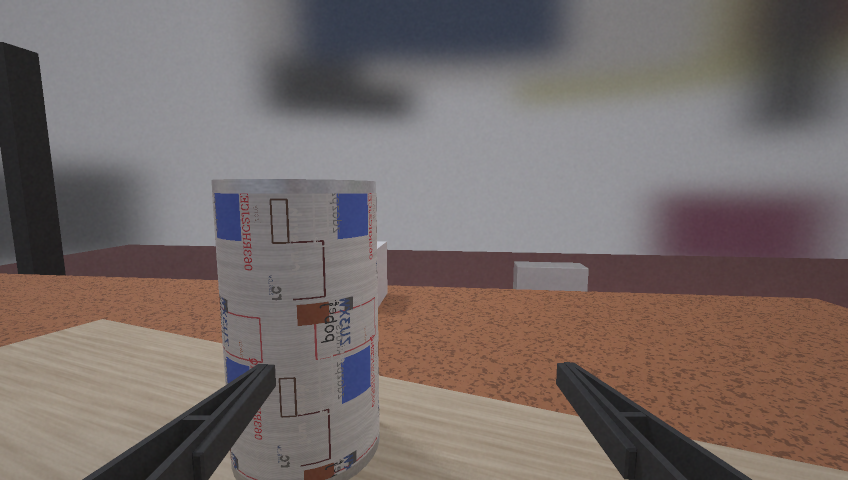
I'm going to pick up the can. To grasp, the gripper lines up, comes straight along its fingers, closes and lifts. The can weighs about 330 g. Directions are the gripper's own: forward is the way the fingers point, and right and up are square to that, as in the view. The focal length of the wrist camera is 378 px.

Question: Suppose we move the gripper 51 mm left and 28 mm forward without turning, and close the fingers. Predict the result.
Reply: It slips out as the fingers close.

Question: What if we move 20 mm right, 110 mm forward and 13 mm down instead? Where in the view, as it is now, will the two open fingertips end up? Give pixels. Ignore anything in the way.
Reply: (378, 306) and (522, 306)

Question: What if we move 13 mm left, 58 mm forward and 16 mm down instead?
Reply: (295, 346) and (482, 345)
